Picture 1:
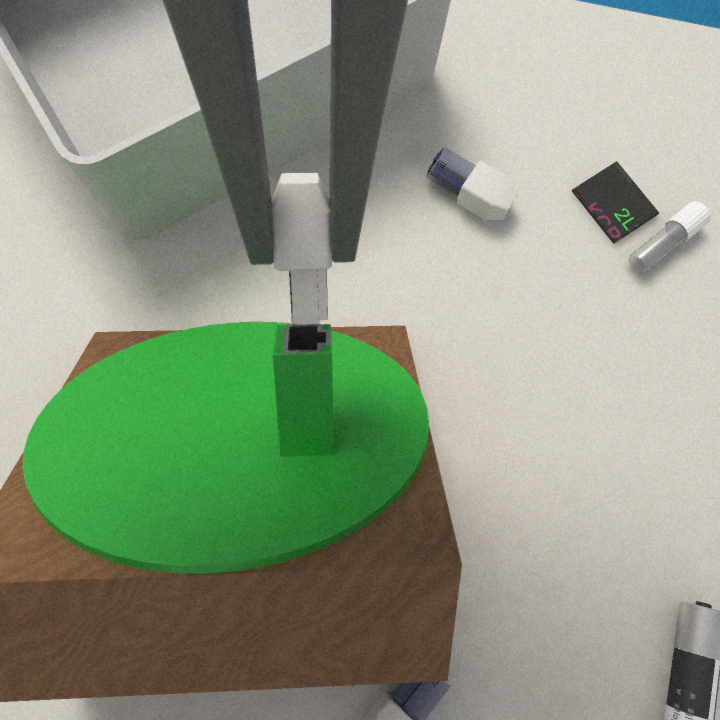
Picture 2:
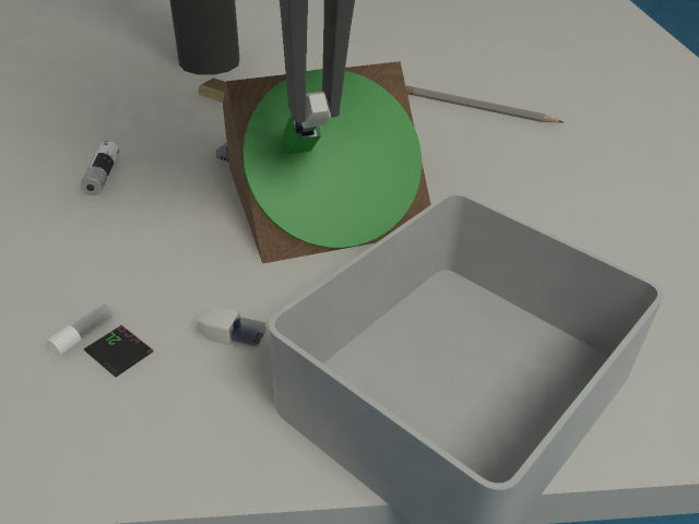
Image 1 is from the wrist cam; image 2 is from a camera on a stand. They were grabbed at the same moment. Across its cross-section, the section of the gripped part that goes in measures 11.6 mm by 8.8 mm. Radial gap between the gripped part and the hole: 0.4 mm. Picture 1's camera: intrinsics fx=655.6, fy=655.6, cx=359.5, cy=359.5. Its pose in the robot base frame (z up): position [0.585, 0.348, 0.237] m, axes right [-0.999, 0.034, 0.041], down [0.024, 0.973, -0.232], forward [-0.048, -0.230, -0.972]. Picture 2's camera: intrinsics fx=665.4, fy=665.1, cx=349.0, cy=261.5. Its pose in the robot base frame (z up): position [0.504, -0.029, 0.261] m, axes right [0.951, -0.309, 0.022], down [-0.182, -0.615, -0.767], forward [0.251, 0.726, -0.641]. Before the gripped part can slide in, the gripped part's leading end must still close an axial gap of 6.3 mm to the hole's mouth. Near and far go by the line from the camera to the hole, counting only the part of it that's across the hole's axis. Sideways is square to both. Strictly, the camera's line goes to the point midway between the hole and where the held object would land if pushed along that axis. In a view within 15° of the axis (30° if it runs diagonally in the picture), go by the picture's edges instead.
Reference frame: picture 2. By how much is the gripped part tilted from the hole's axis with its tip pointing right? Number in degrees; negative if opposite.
-1.3

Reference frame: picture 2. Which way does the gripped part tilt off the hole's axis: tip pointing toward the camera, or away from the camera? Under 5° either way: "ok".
ok

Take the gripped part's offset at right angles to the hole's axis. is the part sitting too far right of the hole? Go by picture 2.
no

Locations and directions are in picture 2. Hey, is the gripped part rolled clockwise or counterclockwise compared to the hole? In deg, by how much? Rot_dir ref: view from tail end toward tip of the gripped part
Counterclockwise, 1.4°
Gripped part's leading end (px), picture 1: [305, 316]
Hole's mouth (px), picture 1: [303, 337]
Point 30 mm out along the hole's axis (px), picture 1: [297, 224]
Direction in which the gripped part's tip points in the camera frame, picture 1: [0.00, 0.87, 0.49]
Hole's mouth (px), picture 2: [306, 125]
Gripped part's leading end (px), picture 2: [306, 121]
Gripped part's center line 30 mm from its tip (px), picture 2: [316, 105]
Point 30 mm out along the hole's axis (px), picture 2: [316, 108]
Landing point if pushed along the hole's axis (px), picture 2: [304, 124]
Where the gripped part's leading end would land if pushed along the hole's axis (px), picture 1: [306, 338]

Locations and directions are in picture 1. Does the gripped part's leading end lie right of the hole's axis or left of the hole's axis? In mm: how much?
Right, 0.9 mm
